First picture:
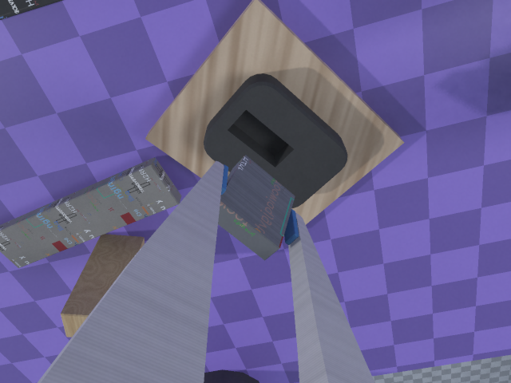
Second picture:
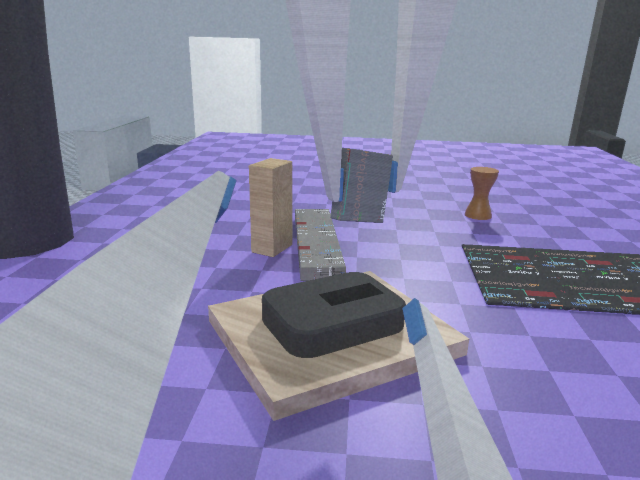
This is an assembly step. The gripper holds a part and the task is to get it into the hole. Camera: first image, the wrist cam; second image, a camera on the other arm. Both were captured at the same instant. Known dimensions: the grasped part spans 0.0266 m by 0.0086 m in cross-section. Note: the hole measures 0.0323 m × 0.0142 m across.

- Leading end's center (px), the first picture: (264, 181)
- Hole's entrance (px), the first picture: (261, 139)
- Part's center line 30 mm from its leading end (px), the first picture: (245, 224)
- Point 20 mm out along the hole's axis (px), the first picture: (262, 159)
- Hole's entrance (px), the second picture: (351, 293)
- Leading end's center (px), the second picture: (357, 220)
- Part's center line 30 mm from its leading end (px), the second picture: (365, 159)
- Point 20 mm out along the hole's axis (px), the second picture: (353, 259)
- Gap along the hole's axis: 41 mm
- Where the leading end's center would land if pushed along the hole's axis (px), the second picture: (353, 294)
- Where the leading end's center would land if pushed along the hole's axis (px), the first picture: (262, 138)
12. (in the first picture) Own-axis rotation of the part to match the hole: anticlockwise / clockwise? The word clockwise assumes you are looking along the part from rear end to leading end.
Clockwise
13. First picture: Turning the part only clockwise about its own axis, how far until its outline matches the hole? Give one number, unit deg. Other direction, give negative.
3.1
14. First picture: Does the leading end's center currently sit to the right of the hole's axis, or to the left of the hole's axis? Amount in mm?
Right, 1 mm
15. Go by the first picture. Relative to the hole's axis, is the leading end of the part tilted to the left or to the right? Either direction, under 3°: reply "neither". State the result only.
Right
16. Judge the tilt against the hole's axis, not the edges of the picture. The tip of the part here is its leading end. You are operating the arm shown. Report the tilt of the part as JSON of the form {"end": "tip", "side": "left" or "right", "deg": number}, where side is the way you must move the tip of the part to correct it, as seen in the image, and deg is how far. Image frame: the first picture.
{"end": "tip", "side": "left", "deg": 13.8}
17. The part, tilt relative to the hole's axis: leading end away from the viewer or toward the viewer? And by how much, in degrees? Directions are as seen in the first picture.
Away, 1.8°
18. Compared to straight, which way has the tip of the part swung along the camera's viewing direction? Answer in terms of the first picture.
Away from the camera
